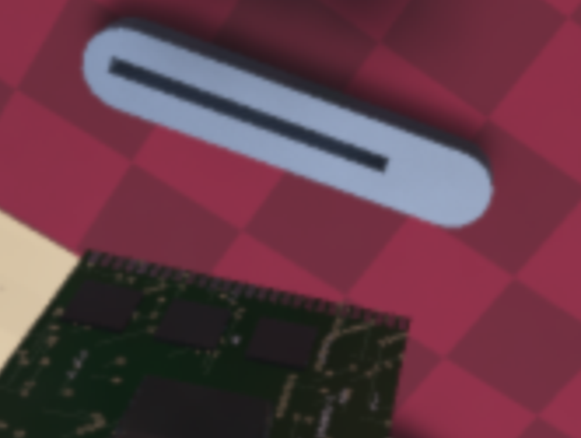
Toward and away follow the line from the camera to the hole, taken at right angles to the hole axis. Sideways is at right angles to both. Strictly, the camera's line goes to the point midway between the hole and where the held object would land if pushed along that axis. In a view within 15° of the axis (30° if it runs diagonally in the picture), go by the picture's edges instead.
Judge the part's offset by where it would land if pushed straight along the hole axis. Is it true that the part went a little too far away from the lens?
Yes
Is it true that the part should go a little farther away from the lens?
No
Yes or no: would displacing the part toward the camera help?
Yes
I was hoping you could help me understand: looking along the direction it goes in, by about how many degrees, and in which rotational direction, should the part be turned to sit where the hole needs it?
7.9° clockwise
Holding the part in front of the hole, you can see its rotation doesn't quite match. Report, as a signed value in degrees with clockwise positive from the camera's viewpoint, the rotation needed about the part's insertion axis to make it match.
+7.9 degrees
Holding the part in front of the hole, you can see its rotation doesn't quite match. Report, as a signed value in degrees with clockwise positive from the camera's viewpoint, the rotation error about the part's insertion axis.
-7.9 degrees
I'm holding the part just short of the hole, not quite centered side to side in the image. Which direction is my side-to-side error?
Rightward.
